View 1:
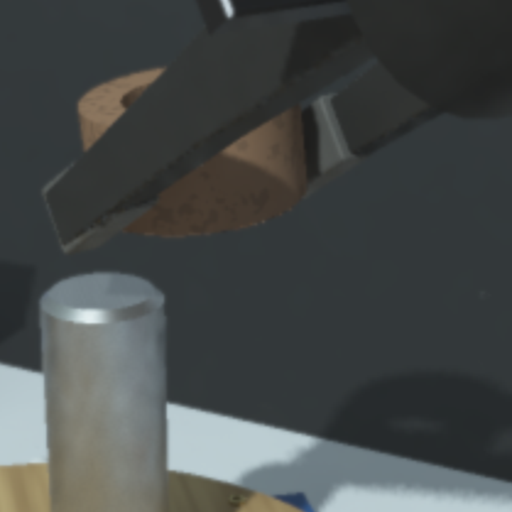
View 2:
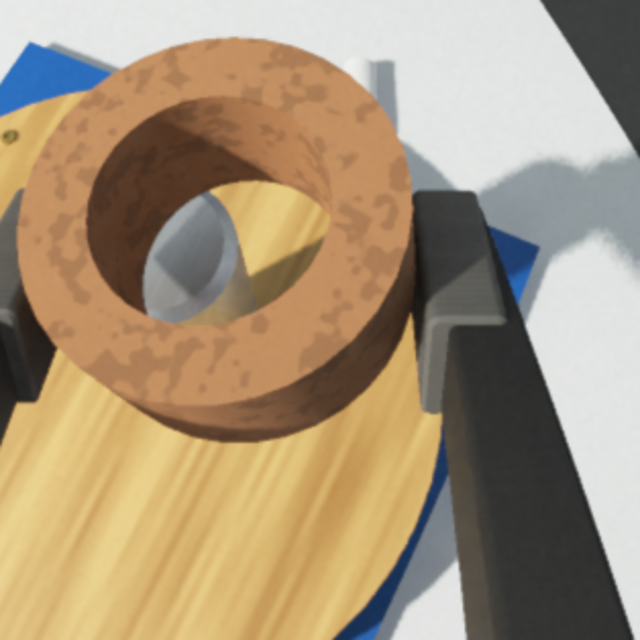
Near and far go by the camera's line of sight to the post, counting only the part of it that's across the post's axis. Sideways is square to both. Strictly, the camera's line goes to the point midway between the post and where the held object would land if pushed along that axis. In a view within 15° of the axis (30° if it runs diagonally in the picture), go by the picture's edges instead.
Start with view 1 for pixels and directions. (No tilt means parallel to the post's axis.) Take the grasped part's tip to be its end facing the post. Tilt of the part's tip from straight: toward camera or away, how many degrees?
Away, 2.2°
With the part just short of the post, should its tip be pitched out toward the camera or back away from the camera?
Out toward the camera
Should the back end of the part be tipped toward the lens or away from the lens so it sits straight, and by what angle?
Away from the lens, 2.2°
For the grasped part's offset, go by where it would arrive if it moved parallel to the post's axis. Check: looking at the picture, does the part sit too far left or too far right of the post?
Too far right
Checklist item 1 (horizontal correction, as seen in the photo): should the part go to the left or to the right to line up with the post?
Left
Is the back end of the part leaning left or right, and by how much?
Left, 5.3°
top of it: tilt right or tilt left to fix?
right
